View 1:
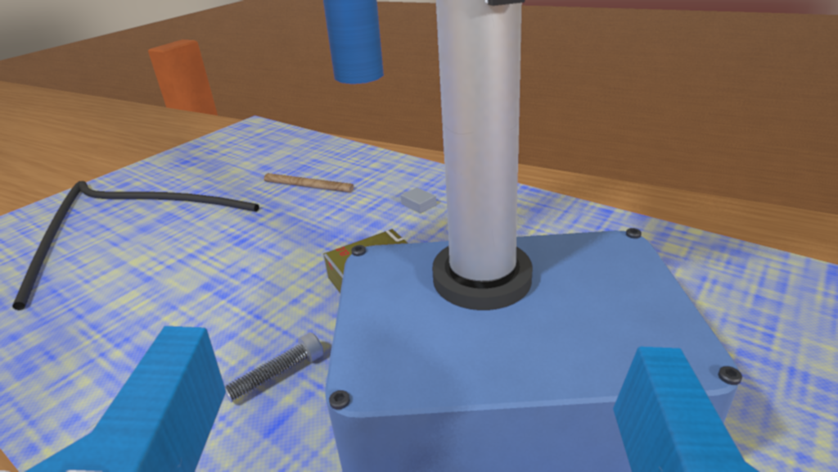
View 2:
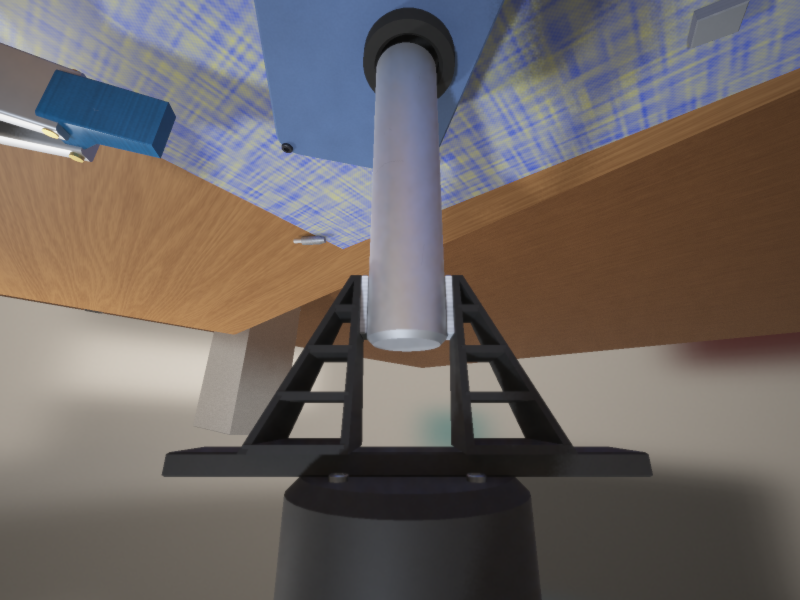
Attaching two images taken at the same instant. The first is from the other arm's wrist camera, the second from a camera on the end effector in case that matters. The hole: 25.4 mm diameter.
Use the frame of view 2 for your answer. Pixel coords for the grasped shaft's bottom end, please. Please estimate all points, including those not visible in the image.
(406, 70)
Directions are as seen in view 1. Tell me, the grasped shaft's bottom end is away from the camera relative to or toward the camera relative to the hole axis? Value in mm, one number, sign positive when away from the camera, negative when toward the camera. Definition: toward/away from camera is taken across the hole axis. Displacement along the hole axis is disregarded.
-1
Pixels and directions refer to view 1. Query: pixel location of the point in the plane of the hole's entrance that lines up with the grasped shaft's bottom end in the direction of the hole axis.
(482, 267)
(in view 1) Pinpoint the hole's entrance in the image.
(481, 265)
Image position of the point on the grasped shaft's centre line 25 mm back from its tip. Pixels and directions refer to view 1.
(481, 208)
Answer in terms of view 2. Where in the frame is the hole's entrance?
(408, 69)
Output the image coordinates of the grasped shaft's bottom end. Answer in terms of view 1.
(482, 265)
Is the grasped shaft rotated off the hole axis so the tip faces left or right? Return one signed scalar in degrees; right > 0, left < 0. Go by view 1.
1
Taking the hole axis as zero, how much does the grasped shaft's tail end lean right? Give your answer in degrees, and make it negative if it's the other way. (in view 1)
-1
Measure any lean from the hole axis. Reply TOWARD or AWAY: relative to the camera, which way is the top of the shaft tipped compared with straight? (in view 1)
AWAY
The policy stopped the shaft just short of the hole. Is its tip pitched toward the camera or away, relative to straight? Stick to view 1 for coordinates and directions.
Its tip is pitched toward the camera.
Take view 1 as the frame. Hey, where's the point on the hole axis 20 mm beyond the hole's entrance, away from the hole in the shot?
(482, 221)
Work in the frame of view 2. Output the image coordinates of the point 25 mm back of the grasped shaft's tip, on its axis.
(406, 115)
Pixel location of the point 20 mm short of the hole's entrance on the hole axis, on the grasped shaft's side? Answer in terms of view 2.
(406, 105)
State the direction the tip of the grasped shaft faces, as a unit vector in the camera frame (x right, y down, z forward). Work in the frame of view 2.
[0.00, -0.95, 0.32]
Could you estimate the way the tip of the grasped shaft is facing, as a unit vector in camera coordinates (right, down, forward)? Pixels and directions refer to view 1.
[0.07, 0.86, 0.50]
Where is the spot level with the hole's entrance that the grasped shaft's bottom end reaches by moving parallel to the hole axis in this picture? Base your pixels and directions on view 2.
(406, 69)
